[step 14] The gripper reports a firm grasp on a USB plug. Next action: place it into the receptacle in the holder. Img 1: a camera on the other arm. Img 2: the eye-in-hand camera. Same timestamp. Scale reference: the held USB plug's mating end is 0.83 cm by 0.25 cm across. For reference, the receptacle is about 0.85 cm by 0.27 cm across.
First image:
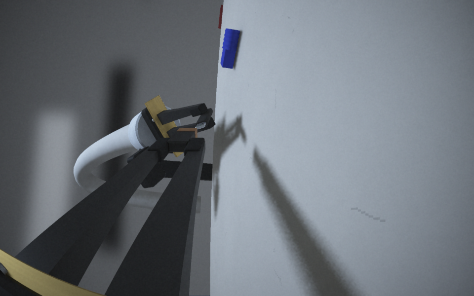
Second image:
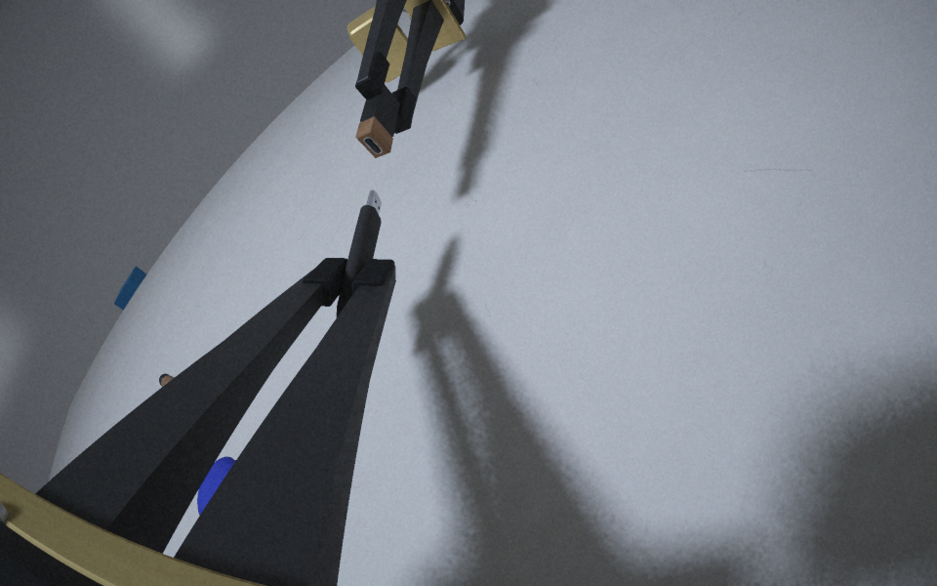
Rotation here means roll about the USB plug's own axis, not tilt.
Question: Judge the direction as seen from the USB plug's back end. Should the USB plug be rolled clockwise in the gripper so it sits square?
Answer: yes

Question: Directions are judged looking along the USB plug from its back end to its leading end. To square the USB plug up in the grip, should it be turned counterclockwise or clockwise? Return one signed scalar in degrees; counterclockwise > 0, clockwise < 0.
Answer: -7

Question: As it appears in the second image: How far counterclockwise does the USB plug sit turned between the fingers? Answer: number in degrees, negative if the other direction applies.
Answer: 7
